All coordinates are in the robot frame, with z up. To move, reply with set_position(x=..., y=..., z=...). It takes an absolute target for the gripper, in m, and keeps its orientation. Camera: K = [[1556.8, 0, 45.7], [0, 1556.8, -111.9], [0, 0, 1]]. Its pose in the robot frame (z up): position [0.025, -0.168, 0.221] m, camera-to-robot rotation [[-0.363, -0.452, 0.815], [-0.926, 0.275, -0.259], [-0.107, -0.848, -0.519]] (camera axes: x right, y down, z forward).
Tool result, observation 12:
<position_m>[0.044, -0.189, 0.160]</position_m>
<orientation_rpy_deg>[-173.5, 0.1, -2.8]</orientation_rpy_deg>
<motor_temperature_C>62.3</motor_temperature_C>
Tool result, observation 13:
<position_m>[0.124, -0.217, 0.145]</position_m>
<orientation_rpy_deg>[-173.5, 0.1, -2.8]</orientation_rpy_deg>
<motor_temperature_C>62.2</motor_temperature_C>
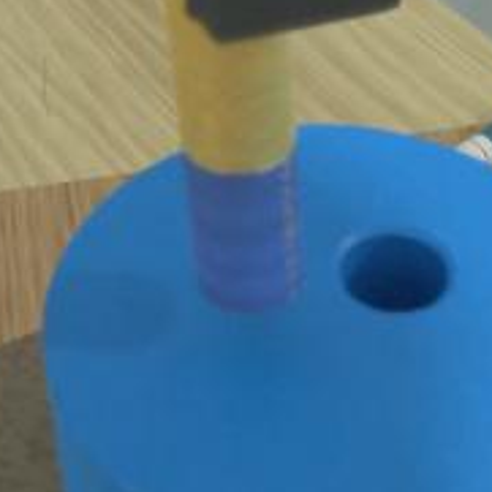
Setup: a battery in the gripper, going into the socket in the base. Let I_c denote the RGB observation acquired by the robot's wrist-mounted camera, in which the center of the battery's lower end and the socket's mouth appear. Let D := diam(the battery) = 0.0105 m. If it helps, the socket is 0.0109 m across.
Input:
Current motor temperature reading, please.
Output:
62.2 C
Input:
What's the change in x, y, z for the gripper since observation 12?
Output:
[0.080, -0.028, -0.015]
